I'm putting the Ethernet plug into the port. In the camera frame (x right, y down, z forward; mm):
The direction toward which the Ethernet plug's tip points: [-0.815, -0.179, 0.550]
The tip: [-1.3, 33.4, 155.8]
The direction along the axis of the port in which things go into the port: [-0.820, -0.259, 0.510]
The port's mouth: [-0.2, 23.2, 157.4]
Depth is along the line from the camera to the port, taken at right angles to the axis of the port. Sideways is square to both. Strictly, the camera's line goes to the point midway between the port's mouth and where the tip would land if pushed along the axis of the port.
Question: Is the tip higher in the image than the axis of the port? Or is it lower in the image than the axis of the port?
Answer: Lower
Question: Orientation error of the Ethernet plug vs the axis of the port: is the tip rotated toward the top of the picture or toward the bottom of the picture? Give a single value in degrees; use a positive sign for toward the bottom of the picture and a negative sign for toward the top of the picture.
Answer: 4
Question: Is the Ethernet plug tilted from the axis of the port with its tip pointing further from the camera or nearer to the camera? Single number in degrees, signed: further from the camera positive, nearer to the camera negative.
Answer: 4
